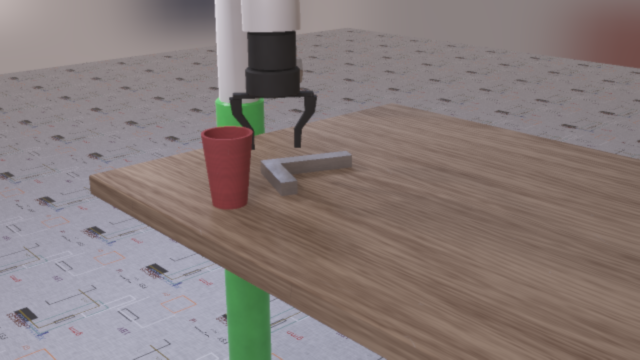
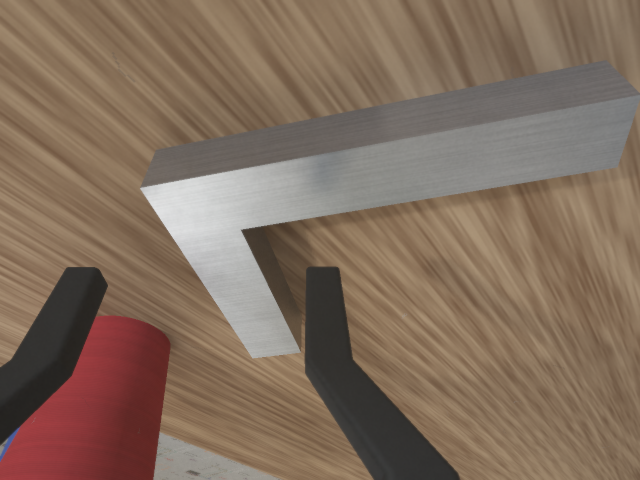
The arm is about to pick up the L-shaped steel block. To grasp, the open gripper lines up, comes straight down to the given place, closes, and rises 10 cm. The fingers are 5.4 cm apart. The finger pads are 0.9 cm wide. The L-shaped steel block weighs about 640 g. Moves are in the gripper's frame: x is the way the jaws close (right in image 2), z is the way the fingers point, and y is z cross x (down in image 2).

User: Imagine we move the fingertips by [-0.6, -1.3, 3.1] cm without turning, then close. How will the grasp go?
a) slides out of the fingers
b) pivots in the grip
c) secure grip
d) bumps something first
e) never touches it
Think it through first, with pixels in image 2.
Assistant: Open fingertips: [102, 167] and [285, 167]
Their height above the table: 0.8 cm
Way in: a finger hits the L-shaped steel block at [290, 200].
Answer: d

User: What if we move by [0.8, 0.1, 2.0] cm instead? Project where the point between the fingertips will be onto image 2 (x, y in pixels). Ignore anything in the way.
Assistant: [245, 227]

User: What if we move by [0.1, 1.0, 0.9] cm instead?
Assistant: [218, 275]

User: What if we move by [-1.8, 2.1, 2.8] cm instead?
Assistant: [176, 252]

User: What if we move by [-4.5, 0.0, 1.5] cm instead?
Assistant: [59, 236]

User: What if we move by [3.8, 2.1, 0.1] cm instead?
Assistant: [342, 317]
